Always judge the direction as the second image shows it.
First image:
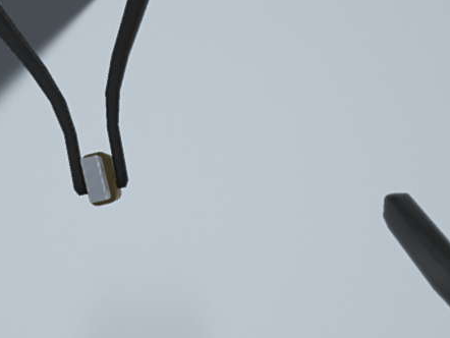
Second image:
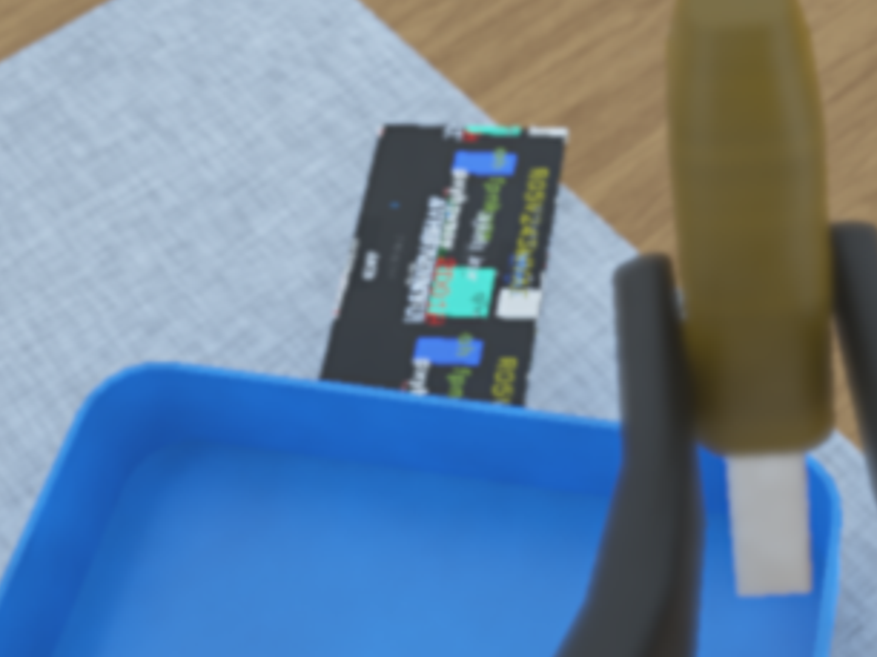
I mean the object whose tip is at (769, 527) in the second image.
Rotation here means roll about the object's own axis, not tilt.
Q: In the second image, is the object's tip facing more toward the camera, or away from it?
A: Away
